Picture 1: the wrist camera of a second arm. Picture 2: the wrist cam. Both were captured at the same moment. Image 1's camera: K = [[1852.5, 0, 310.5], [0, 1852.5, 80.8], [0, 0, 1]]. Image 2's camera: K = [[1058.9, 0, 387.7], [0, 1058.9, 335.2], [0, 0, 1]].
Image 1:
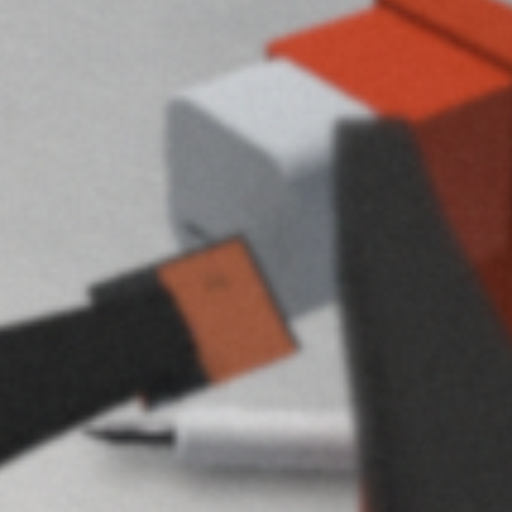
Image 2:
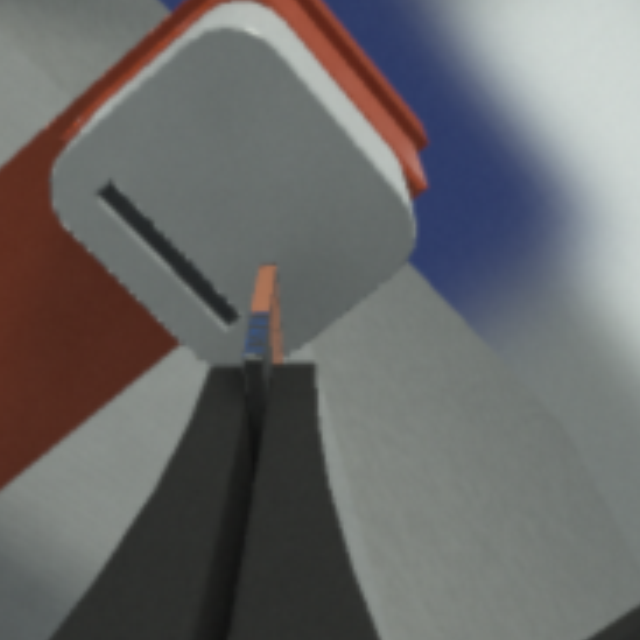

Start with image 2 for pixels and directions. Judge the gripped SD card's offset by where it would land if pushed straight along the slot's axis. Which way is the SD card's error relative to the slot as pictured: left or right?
Right
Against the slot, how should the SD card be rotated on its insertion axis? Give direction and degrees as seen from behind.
Anticlockwise 37°
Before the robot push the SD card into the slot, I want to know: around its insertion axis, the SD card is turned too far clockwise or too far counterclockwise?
Too far clockwise
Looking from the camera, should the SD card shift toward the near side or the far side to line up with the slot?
Near side
